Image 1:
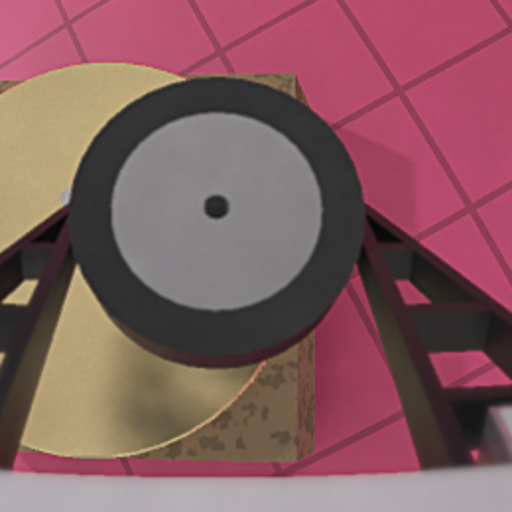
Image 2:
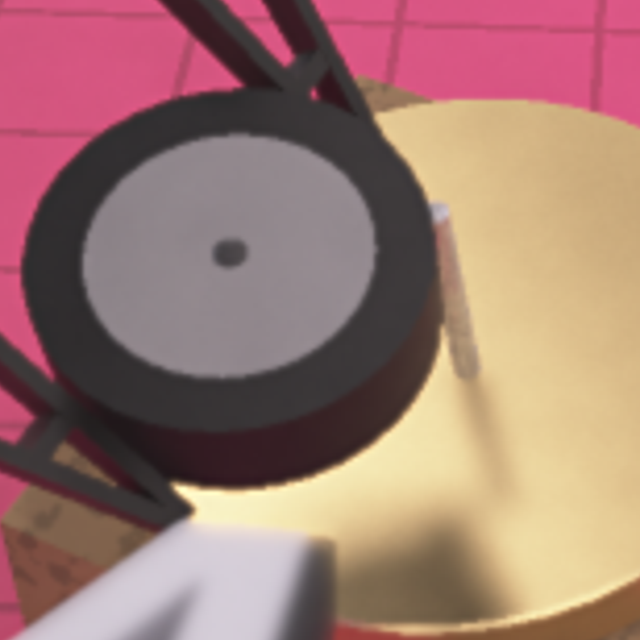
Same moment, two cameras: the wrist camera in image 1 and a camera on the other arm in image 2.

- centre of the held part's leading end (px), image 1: (216, 236)
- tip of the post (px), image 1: (69, 196)
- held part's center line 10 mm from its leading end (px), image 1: (216, 216)
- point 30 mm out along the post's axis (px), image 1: (16, 145)
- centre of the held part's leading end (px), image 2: (247, 322)
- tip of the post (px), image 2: (433, 208)
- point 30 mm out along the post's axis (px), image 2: (395, 25)
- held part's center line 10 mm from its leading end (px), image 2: (235, 274)
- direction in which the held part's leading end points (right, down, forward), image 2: [-0.02, 0.46, 0.89]
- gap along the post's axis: 4 mm
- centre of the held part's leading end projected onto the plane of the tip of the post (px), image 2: (254, 344)
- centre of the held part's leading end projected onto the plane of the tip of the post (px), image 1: (218, 241)
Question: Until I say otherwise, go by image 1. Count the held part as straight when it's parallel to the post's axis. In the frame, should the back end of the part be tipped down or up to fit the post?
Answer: down
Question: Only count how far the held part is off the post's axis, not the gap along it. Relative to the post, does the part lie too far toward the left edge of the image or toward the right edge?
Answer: It lies too far toward the right edge.
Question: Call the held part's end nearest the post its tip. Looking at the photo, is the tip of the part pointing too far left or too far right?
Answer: It's pointing too far left.
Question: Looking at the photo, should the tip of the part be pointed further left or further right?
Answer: It should be pointed further right.
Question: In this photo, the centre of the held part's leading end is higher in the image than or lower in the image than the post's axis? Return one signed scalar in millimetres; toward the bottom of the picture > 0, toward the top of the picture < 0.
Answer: 9
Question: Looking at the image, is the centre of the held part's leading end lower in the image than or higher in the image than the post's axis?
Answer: lower
